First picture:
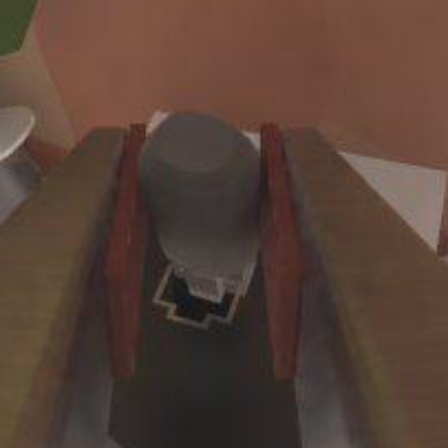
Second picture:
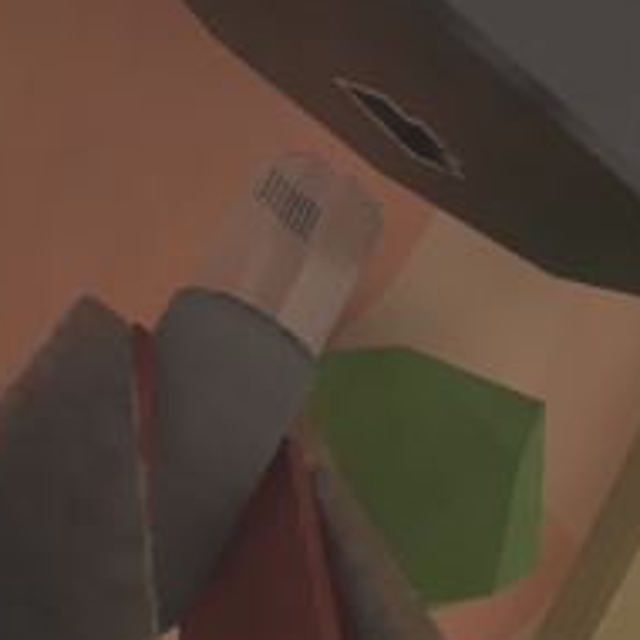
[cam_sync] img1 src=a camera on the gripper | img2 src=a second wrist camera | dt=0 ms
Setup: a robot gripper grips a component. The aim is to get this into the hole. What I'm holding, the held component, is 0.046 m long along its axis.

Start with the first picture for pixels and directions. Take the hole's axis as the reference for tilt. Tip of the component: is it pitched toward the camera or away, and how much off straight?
Away, 16.1°
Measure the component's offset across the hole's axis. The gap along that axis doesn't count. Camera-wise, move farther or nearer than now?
Farther
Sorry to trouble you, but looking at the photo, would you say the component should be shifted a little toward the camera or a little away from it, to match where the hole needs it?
away
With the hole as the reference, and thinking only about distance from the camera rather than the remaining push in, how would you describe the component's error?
Closer to the camera than the target
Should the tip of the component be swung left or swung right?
It should be swung left.
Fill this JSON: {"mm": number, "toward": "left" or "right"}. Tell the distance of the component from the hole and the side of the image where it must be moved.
{"mm": 3, "toward": "left"}
